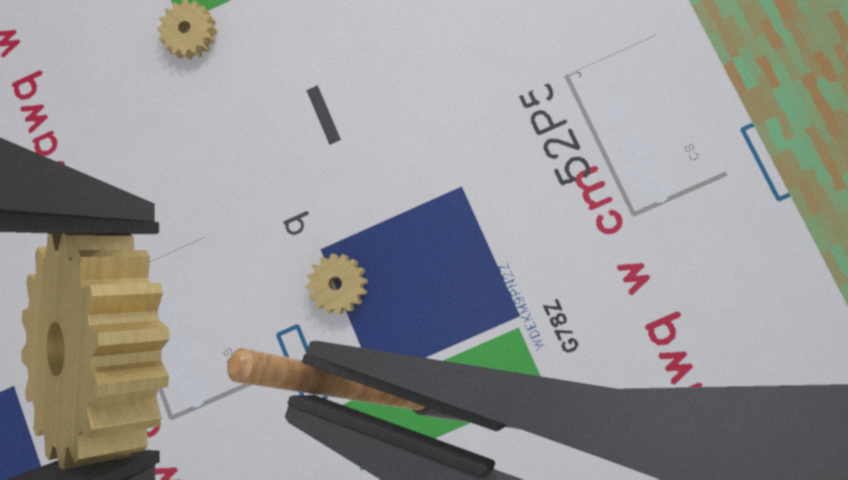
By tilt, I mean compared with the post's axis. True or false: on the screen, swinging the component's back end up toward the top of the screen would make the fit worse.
False
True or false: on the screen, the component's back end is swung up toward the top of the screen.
False
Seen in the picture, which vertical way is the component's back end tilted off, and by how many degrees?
Down, 15°
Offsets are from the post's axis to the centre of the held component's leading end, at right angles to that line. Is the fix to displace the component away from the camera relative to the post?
No
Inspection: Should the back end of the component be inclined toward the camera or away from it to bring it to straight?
The back end should be inclined 15° toward the camera.
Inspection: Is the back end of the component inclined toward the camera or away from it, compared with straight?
The back end is inclined 15° away from the camera.
